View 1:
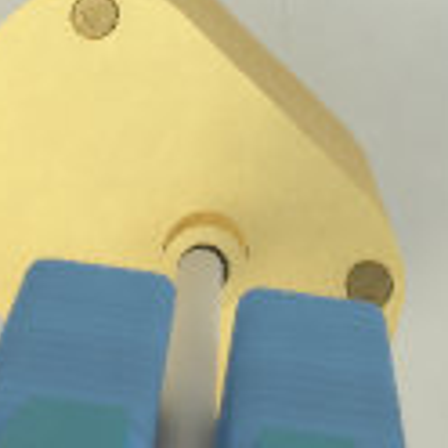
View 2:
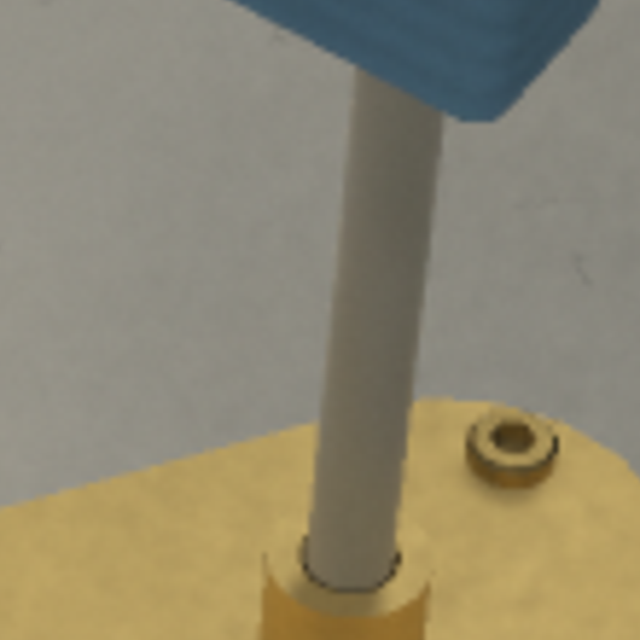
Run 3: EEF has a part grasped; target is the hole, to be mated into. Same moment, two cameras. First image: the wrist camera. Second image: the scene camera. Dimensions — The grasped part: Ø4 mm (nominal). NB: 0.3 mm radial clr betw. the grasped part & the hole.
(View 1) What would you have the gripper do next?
It's lined up and straight, so slide it straight in.
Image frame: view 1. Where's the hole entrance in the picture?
[202, 270]
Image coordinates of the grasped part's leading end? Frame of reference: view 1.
[199, 272]
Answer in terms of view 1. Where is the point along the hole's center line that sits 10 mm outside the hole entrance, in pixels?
[199, 300]
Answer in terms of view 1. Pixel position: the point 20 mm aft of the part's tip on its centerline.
[193, 336]
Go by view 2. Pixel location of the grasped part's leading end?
[349, 558]
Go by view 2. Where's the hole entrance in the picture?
[349, 556]
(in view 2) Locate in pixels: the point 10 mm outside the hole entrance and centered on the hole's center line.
[365, 401]
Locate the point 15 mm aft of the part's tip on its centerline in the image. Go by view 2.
[375, 322]
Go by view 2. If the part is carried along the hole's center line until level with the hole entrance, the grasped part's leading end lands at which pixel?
[349, 561]
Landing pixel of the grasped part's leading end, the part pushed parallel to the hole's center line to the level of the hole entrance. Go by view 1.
[199, 272]
